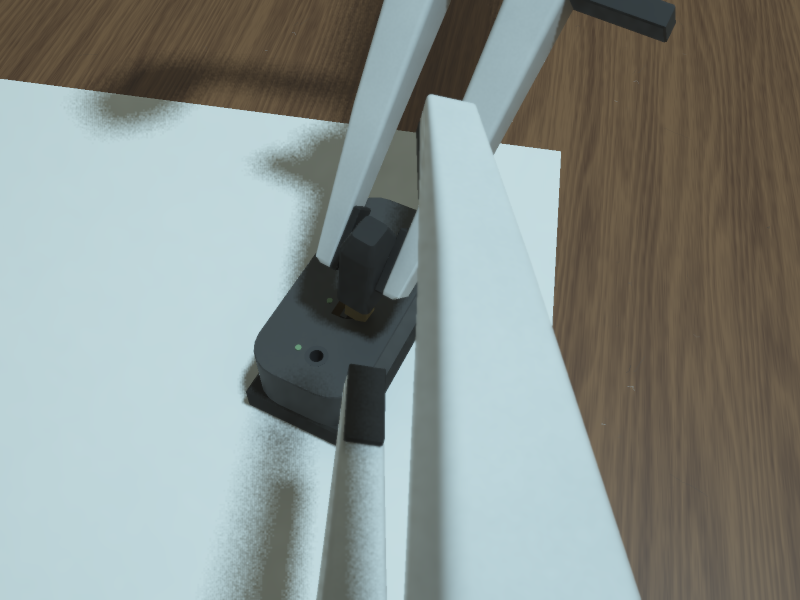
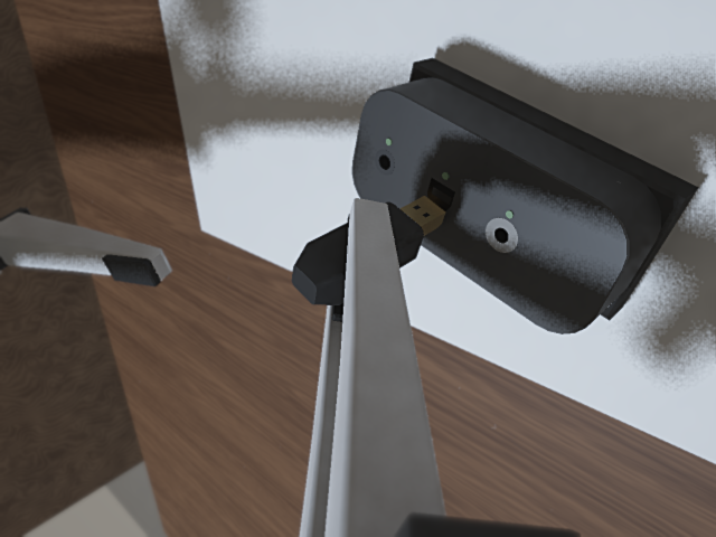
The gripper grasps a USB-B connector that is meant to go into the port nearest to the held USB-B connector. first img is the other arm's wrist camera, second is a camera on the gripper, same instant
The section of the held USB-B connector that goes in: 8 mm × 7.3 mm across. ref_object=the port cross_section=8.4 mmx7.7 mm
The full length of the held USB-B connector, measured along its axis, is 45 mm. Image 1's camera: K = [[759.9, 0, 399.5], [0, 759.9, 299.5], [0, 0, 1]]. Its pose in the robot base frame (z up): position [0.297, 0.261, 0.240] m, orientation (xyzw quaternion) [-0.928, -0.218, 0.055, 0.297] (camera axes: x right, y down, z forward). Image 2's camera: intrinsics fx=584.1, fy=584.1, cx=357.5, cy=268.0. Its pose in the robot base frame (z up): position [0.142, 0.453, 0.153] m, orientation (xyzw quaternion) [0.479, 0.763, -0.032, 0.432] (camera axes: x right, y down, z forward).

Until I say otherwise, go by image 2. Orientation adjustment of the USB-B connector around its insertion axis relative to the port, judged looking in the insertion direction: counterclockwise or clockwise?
counterclockwise
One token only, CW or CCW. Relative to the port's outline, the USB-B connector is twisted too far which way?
CW
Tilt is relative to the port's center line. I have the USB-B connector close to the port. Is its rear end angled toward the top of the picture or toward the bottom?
Bottom
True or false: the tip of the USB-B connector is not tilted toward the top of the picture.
False
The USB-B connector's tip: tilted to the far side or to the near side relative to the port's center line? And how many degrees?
near side, 6°
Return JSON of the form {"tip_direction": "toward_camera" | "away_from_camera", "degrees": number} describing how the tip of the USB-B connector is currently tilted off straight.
{"tip_direction": "toward_camera", "degrees": 6}
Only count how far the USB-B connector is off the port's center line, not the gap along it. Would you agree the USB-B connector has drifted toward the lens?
No
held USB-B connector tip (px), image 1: [360, 310]
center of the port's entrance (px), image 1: [347, 308]
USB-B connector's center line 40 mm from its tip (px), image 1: [368, 241]
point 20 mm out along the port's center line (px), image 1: [345, 271]
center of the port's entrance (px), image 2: [439, 196]
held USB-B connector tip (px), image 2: [432, 213]
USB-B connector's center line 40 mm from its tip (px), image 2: [321, 275]
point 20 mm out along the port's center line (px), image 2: [391, 219]
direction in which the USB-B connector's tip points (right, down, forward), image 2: [0.73, -0.42, 0.54]
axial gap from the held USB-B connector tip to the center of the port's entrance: 2 mm
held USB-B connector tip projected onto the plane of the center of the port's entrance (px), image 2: [435, 211]
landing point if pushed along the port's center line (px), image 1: [360, 313]
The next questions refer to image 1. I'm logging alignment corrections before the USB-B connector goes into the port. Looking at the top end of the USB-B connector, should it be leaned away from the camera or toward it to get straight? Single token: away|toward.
away
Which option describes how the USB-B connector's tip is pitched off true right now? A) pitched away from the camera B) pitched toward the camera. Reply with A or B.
A
